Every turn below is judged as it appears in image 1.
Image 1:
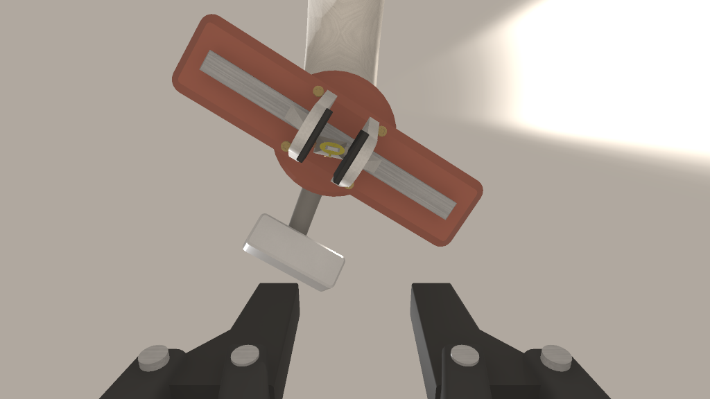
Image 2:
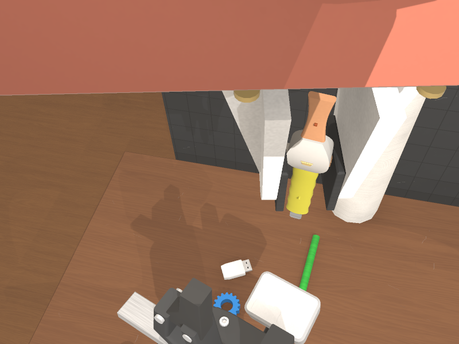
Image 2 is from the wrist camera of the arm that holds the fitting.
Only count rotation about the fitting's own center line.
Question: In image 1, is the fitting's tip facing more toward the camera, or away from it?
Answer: Toward
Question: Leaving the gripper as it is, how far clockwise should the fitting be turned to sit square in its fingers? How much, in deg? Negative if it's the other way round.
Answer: 18
